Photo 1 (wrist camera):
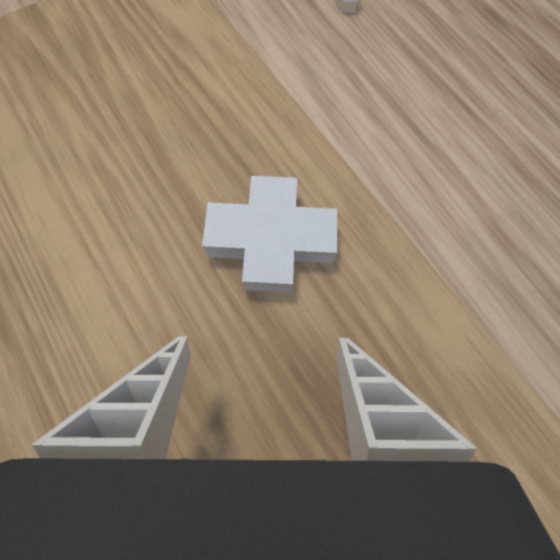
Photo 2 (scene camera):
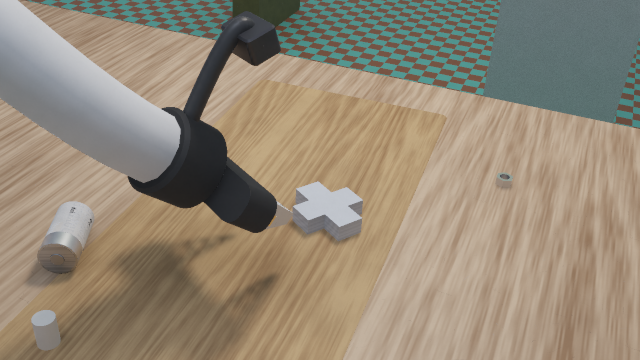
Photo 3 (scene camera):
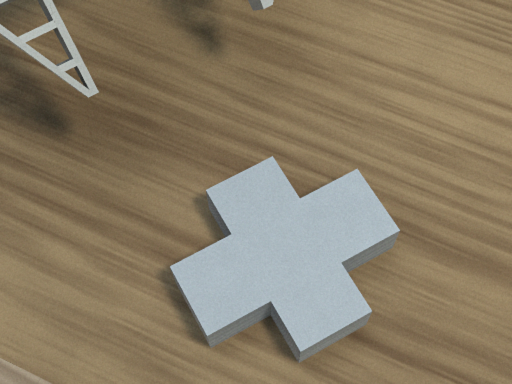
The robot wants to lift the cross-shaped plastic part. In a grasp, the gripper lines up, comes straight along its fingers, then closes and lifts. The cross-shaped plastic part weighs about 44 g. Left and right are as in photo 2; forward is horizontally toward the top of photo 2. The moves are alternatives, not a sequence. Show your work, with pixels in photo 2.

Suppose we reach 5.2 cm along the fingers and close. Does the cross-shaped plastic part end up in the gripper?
Open fingertips: (284, 200) and (322, 232)
Their height above the table: 1.2 cm
Way in: clear.
The fingers overlap it by 0.6 cm from their tips.
Width at the pads: 2.6 cm
Once gripped, the pads press on it head-on.
Weight: about 44 g
Center of mass: (327, 210)
The pads can hold that.
Answer: Yes

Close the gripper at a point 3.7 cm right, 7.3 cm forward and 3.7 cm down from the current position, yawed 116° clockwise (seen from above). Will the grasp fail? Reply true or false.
Open fingertips: (279, 192) and (339, 188)
Their height above the table: 0.9 cm
Way in: clear.
The fingers overlap it by 0.7 cm from their tips.
They meet a corner or a slope.
That's too steep for friction to hold.
Answer: true

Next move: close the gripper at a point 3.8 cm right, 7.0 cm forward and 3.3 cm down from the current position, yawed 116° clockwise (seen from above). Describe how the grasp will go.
Open fingertips: (280, 190) and (340, 186)
Their height above the table: 1.2 cm
Way in: clear.
The fingers overlap it by 0.7 cm from their tips.
They meet a corner or a slope.
That's too steep for friction to hold.
Answer: It slips out as the fingers close.

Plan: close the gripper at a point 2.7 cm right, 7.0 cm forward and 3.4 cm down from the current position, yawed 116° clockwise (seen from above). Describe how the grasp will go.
Open fingertips: (269, 191) and (329, 187)
Their height above the table: 1.1 cm
Way in: clear.
The fingers overlap it by 0.6 cm from their tips.
They only catch its edge, so the first finger pushes it aside.
Answer: A finger catches its edge, and pushes it aside.

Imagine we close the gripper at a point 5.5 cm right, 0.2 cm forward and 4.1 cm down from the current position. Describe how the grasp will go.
Open fingertips: (308, 220) and (348, 254)
Their height above the table: 0.5 cm
Way in: a finger hits the cross-shaped plastic part at (301, 213).
Answer: A finger hits the cross-shaped plastic part on the way in.
